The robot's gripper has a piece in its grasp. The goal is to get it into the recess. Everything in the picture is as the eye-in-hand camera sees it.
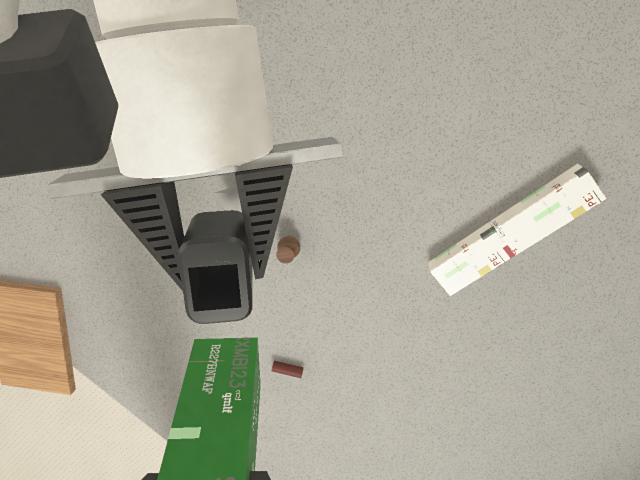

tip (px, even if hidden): (228, 360)
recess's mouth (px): (215, 288)
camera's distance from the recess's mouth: 21.1 cm
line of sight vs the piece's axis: 41°
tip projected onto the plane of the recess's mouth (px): (234, 284)
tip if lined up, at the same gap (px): (202, 365)
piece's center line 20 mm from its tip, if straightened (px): (225, 401)
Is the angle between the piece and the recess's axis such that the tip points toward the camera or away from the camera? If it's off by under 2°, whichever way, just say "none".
toward
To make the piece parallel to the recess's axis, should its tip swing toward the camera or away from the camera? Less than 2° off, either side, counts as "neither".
away
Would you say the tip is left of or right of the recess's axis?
right
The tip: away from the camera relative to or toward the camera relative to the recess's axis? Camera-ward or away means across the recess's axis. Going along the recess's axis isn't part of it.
toward
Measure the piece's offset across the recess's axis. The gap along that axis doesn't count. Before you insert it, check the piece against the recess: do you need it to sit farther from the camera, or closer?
Farther
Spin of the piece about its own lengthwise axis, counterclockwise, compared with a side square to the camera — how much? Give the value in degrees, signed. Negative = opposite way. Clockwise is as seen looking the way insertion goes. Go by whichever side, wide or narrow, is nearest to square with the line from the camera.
11
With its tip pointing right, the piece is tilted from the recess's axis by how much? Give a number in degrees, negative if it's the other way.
2
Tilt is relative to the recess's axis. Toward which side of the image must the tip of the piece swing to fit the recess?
Left
